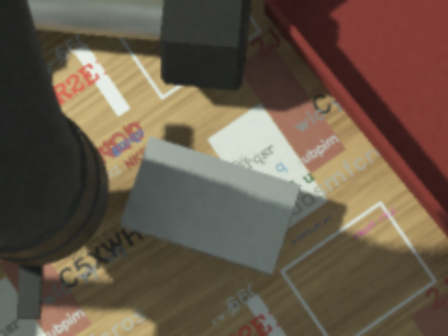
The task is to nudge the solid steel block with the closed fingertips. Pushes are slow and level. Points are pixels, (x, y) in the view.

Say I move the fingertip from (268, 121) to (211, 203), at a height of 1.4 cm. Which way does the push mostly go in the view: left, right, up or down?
down

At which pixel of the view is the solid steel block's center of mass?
(211, 207)

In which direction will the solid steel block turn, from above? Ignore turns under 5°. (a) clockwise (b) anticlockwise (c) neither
c
